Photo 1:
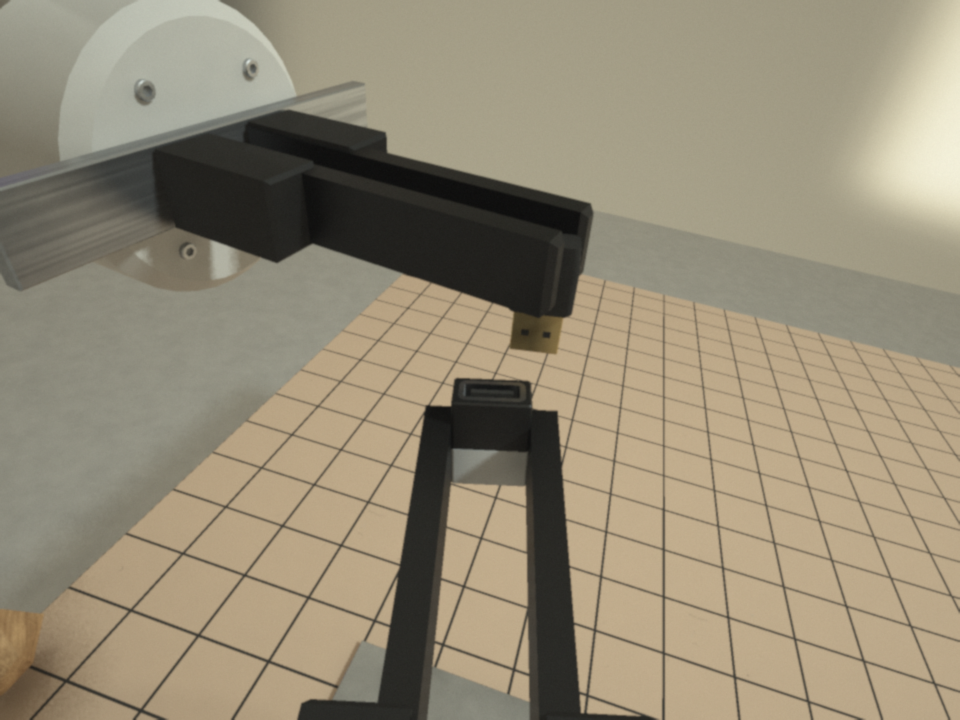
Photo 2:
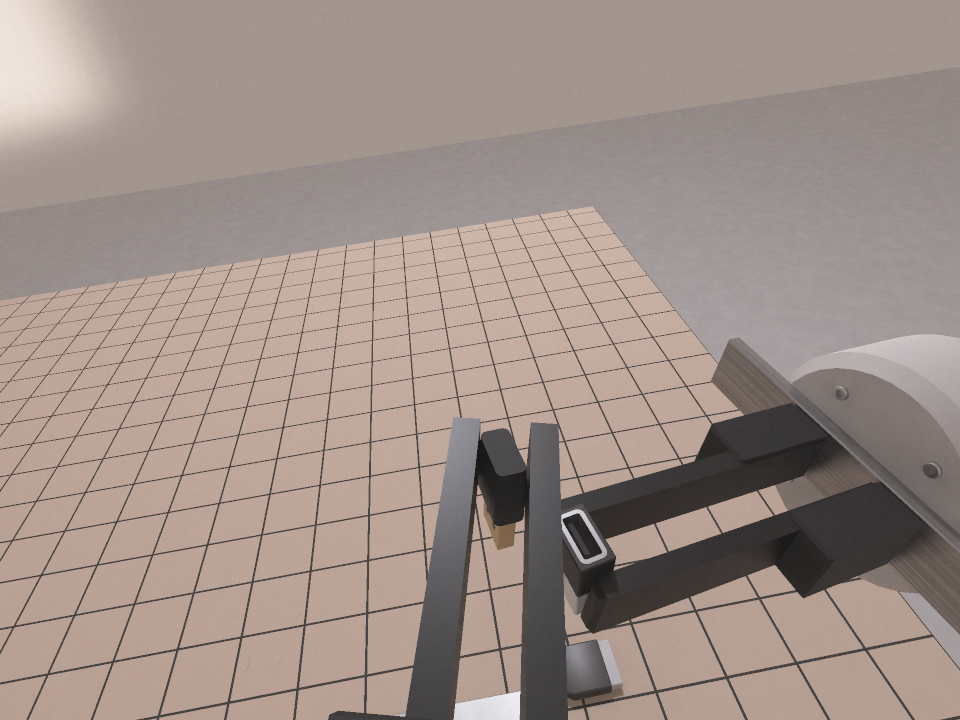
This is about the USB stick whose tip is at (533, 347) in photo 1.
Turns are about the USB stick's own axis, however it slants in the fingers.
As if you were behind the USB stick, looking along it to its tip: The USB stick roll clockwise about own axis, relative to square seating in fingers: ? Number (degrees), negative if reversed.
-22
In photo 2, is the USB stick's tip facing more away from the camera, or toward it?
Away
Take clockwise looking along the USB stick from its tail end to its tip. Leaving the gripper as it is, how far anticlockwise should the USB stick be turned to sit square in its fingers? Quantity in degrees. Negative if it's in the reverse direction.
-22
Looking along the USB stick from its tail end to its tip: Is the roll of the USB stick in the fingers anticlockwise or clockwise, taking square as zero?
Anticlockwise
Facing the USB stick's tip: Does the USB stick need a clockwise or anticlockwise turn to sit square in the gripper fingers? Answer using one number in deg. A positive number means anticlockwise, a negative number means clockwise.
22
